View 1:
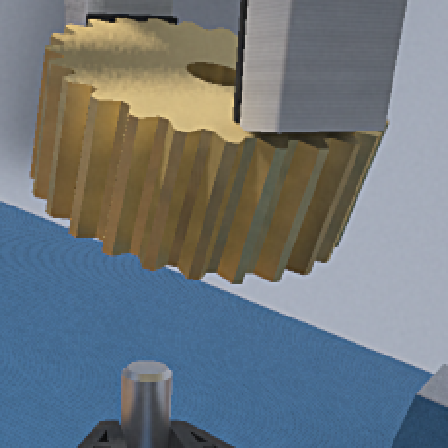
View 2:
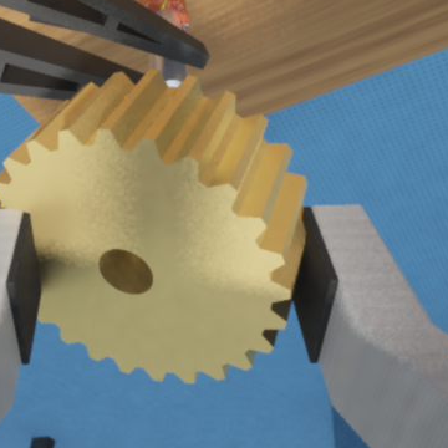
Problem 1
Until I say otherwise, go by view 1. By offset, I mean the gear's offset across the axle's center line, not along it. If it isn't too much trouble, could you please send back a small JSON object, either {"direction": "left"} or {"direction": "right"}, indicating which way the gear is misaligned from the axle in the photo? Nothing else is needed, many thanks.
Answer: {"direction": "right"}

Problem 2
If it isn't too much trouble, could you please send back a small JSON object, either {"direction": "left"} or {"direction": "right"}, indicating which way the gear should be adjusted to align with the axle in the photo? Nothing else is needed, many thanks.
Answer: {"direction": "left"}

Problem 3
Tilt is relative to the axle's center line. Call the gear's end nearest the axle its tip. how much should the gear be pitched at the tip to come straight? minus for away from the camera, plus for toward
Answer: +18°

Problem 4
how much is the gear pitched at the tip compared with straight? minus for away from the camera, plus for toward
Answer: -18°

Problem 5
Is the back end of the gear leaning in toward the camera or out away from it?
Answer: toward

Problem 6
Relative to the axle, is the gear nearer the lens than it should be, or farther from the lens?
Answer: Farther

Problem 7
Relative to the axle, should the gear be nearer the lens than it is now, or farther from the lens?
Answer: Nearer

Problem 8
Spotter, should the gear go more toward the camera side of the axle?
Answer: Yes

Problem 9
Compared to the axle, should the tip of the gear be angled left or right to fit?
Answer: Right.
